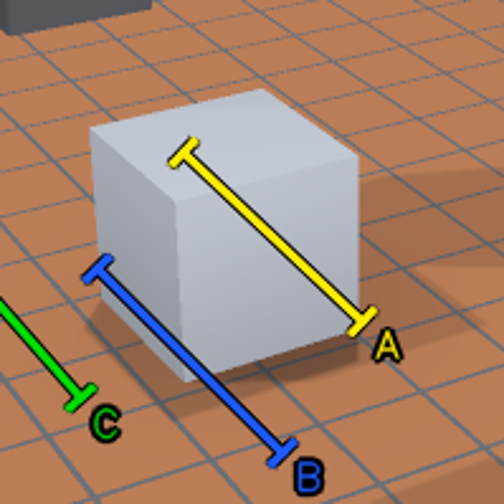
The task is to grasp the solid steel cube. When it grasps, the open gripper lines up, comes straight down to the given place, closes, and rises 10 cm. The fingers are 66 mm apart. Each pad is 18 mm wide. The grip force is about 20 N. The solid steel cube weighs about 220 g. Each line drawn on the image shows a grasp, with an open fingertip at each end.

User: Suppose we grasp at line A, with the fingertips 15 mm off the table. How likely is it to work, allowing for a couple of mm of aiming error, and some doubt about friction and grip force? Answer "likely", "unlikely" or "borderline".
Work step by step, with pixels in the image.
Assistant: Open fingertips: (183, 152) and (362, 321)
Way in: clear.
The fingers overlap it by 16 mm from their tips.
Width at the pads: 30 mm
Once gripped, the pads press on it head-on.
Weight: about 220 g
Center of mass: (225, 229), 7 mm horizontally from the middle of where it's gripped
The pads can hold that.
Answer: likely
